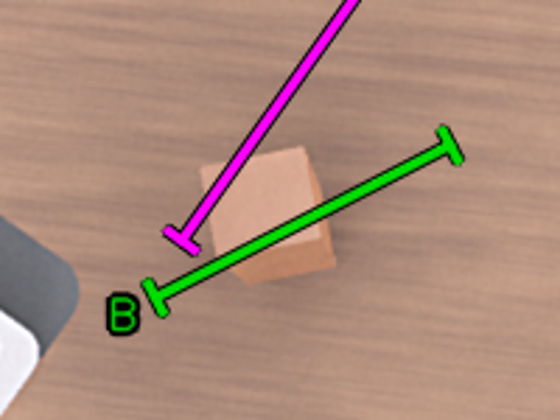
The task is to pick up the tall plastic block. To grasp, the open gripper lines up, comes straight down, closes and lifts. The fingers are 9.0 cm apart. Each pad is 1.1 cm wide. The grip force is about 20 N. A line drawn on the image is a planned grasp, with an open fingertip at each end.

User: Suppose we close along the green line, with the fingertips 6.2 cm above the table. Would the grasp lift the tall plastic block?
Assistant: Yes.
